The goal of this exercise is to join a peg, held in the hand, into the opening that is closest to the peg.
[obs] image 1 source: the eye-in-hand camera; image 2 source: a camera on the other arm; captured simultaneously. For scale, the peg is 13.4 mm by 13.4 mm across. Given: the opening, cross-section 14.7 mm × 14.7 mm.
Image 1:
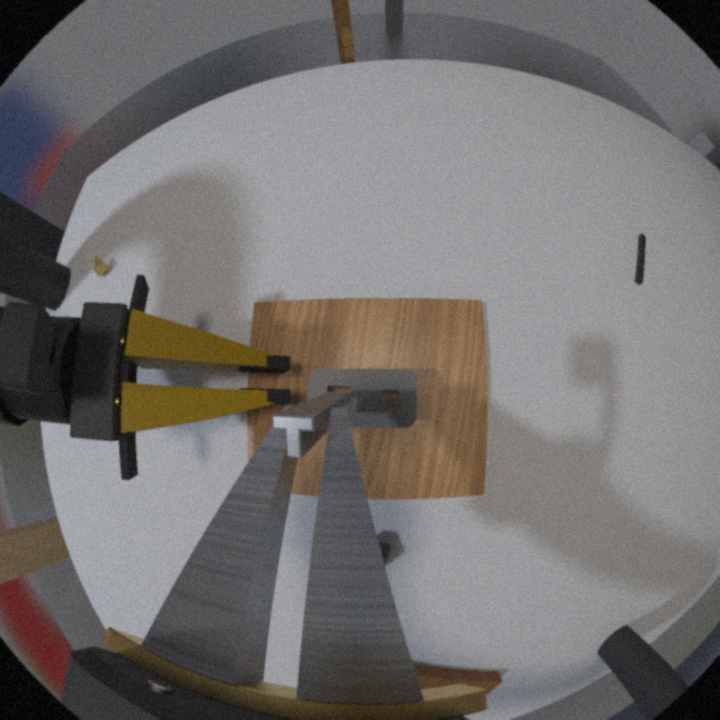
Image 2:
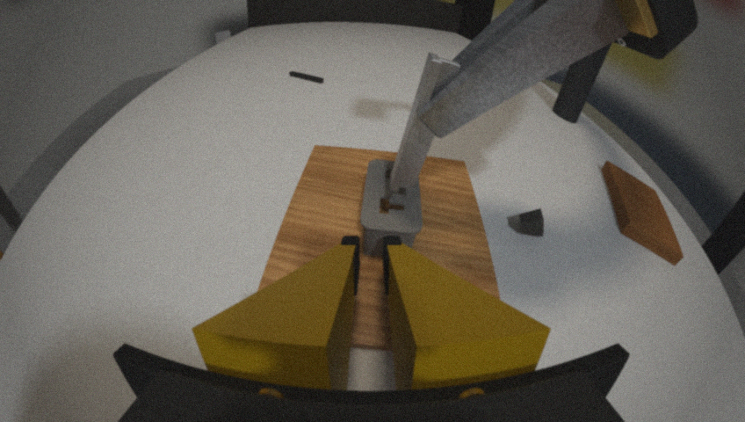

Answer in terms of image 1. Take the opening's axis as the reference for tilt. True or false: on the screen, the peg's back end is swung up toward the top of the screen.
False
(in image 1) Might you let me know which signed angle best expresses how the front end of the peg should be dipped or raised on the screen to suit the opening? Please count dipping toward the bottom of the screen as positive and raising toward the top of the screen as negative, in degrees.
+7.1°
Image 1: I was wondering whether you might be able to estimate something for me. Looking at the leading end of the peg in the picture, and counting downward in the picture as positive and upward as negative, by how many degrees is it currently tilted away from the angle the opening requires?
-7.1°
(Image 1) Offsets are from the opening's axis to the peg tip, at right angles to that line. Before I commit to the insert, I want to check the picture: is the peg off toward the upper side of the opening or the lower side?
It's off toward the lower side in the picture.
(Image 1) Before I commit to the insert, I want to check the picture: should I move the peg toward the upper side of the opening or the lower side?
Move it toward the upper side in the picture.
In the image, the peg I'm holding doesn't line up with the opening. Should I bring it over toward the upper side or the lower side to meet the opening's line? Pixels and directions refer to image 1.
upper
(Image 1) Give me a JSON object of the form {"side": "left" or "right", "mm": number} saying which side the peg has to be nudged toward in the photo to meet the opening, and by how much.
{"side": "left", "mm": 2.3}
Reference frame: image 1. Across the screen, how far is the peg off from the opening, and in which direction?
2.3 mm to the right
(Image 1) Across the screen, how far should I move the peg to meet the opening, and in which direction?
2.3 mm to the left
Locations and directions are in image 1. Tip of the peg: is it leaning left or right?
Right.
